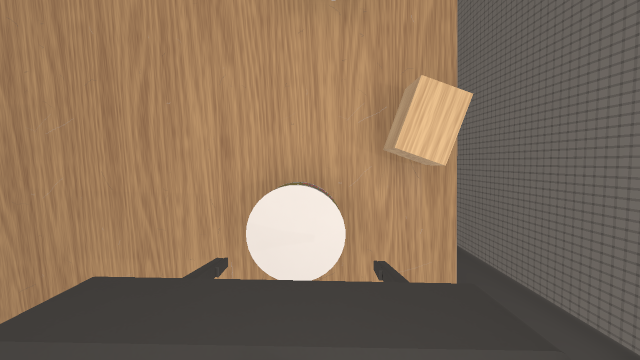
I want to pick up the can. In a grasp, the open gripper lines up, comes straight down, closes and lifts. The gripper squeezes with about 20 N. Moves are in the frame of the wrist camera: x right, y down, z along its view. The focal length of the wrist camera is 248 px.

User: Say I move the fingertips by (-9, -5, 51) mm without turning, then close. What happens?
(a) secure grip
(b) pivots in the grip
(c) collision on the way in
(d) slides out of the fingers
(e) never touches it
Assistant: e

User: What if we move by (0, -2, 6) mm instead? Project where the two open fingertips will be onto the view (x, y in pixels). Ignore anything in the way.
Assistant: (231, 255) and (371, 258)

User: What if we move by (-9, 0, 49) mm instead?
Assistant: (239, 242) and (350, 244)
